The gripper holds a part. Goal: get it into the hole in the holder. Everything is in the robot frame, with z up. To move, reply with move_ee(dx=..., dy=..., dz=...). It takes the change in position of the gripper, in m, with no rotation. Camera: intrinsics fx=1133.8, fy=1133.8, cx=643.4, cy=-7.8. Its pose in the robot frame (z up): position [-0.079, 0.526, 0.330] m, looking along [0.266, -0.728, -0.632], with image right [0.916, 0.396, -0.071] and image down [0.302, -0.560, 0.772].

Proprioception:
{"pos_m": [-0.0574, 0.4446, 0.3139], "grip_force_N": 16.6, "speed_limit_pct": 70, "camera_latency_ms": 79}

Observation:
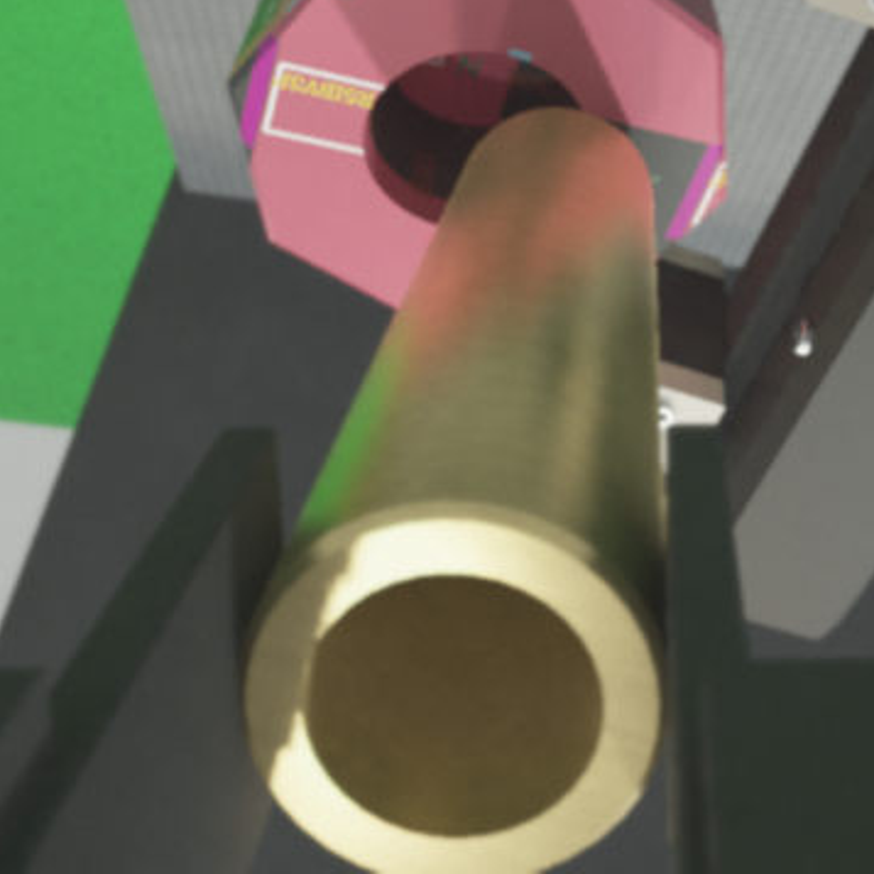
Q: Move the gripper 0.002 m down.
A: move_ee(dx=0.0000, dy=0.0000, dz=-0.0020)
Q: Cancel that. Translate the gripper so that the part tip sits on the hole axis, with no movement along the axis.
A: move_ee(dx=-0.0116, dy=0.0016, dz=-0.0007)
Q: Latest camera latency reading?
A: 79 ms
